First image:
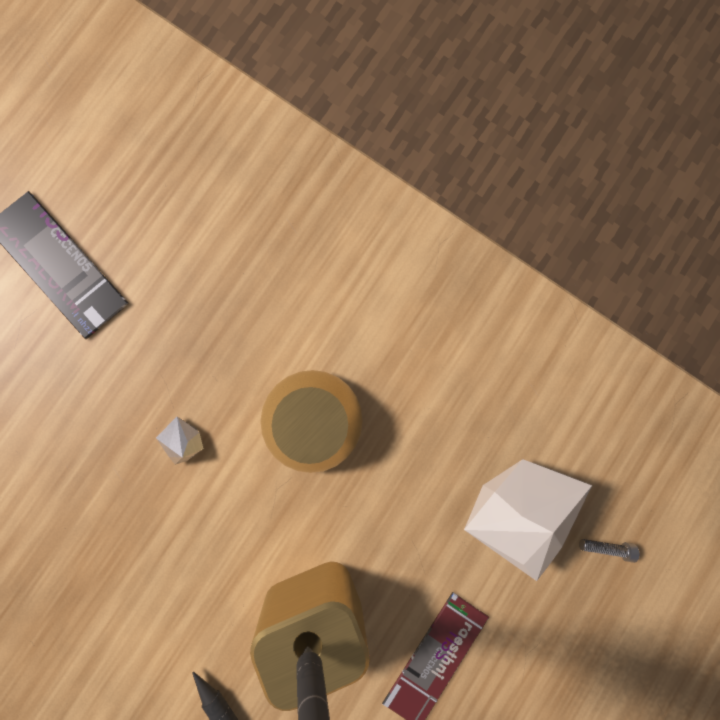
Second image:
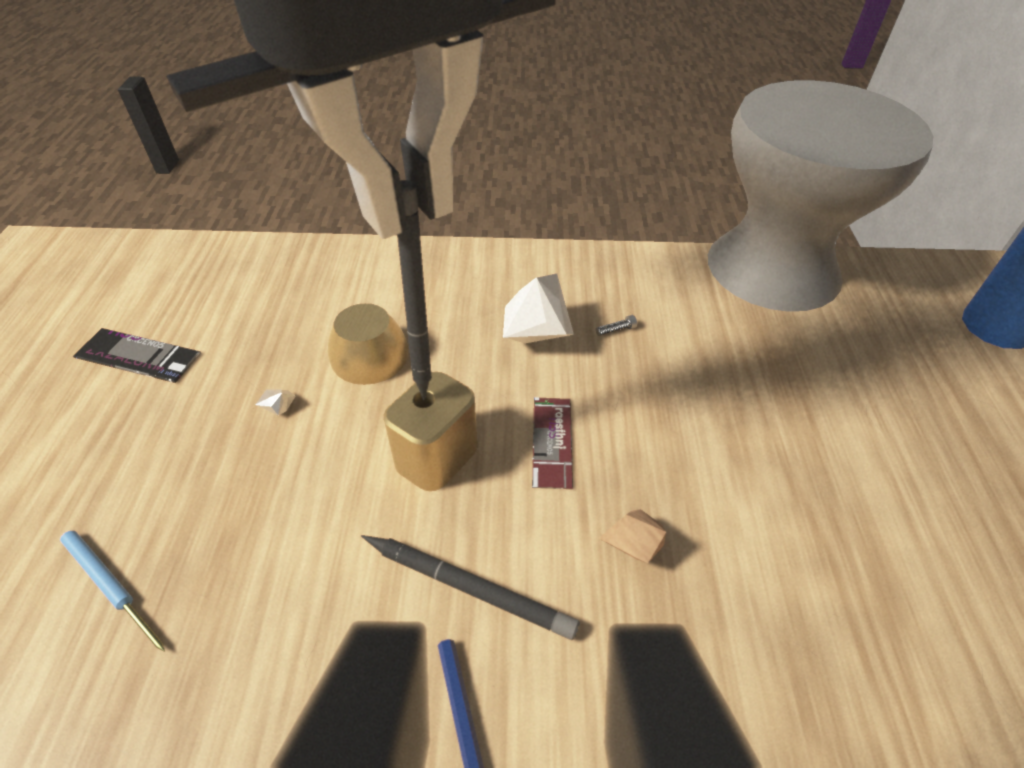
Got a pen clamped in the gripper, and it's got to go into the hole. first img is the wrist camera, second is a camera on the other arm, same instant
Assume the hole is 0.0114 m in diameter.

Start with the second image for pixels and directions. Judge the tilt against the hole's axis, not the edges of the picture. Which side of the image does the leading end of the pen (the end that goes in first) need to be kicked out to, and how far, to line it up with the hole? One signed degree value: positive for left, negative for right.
-2°
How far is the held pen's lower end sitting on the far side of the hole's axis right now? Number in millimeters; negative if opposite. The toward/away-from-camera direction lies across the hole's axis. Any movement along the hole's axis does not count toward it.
-0.3
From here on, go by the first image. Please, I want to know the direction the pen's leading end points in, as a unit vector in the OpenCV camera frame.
[-0.14, 0.15, 0.98]
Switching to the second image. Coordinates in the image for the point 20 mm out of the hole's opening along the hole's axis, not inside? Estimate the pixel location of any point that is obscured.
[420, 373]
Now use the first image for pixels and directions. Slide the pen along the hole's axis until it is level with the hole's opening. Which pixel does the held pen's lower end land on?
[307, 647]
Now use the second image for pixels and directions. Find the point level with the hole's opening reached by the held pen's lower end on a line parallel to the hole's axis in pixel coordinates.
[424, 399]
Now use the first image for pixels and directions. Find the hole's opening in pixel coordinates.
[307, 646]
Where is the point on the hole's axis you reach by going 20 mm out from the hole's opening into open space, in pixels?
[305, 677]
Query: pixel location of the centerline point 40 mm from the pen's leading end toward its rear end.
[312, 703]
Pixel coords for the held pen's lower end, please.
[307, 647]
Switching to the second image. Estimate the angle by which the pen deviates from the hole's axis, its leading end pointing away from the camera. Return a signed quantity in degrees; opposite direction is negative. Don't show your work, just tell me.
-7
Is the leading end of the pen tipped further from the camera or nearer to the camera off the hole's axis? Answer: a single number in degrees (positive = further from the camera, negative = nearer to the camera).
-7
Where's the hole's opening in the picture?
[423, 399]
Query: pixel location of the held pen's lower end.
[424, 399]
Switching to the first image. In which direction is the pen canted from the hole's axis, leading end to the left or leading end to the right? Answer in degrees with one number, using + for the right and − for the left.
-4
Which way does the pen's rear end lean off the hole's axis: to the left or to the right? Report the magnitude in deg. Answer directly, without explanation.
Right, 4°
